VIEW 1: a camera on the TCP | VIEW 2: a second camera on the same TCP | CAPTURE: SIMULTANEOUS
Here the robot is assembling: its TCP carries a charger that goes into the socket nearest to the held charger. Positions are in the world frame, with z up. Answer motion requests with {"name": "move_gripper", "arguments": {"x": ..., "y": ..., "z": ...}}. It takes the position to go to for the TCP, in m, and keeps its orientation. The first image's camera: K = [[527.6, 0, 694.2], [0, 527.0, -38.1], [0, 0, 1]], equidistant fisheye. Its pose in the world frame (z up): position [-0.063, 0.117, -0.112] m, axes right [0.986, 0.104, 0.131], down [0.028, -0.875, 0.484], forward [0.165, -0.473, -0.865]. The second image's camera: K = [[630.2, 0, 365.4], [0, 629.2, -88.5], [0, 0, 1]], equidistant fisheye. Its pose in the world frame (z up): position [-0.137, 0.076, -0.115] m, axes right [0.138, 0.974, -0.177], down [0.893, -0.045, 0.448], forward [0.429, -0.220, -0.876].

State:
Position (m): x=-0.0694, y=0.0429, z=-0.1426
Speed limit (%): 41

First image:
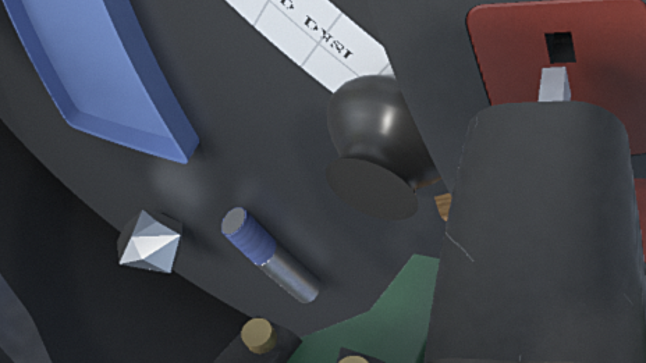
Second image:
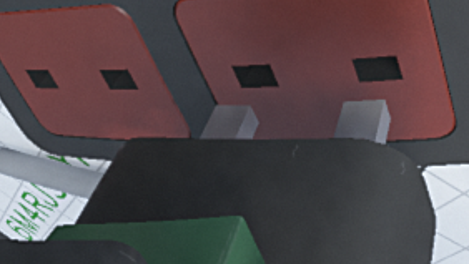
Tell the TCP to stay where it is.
{"name": "move_gripper", "arguments": {"x": -0.0694, "y": 0.0429, "z": -0.1426}}
